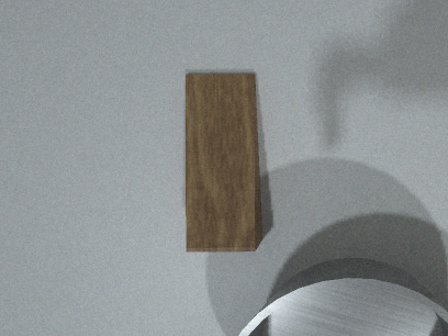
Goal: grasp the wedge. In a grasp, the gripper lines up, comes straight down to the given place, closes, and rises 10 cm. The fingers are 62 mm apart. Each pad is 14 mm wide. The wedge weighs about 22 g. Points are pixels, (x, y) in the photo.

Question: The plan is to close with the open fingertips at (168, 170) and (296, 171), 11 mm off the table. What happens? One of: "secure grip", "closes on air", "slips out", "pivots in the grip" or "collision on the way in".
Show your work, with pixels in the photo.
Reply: Way in: clear.
The fingers overlap it by 5 mm from their tips.
Width at the pads: 32 mm
Once gripped, the pads press on it head-on.
Weight: about 22 g
Center of mass: (224, 183), 7 mm horizontally from the middle of where it's gripped
The pads can hold that.
Answer: secure grip
